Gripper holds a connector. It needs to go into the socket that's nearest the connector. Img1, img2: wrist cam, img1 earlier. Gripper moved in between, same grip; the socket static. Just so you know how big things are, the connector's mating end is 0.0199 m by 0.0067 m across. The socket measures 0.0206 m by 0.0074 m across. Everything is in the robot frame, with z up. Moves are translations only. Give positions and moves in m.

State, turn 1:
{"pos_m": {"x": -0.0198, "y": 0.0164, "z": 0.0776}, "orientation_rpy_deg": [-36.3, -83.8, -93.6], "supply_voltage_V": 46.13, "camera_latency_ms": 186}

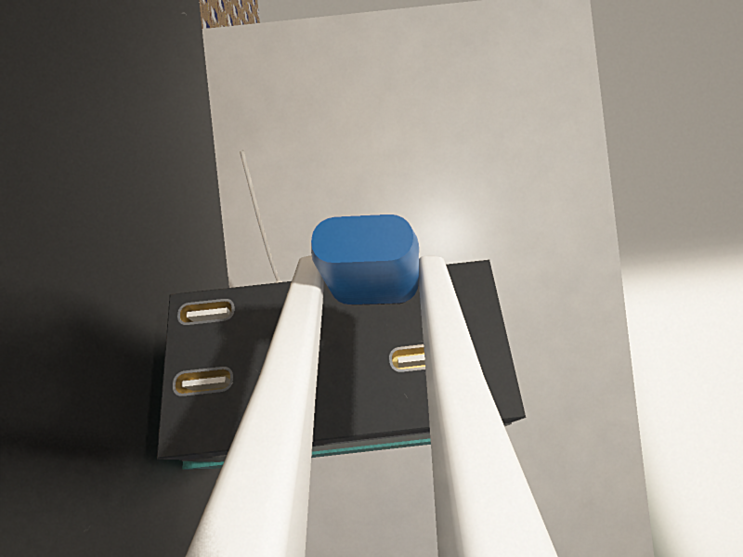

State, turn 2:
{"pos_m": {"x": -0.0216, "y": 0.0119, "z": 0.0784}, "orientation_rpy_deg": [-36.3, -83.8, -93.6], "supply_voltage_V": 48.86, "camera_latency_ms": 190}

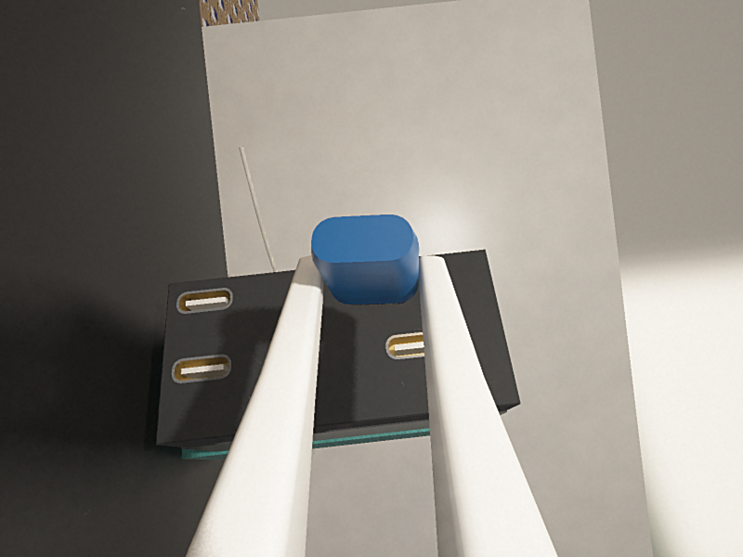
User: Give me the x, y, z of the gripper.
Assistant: {"x": -0.0216, "y": 0.0119, "z": 0.0784}
